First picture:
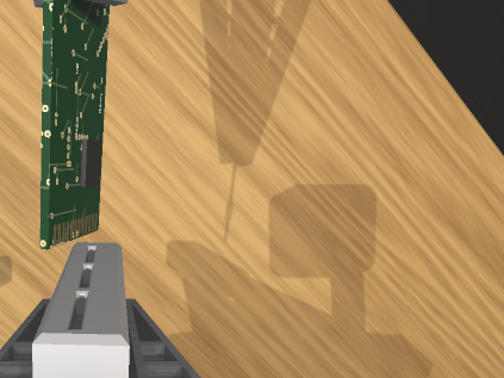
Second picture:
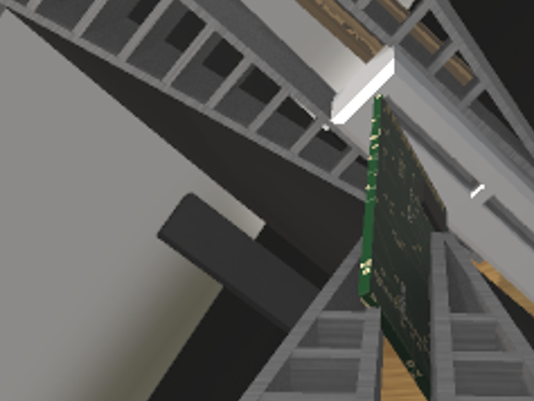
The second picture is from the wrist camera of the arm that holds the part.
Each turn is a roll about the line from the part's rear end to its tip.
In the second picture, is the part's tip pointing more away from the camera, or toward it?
away

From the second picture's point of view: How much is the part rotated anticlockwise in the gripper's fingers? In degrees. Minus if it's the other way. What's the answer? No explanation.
28.4
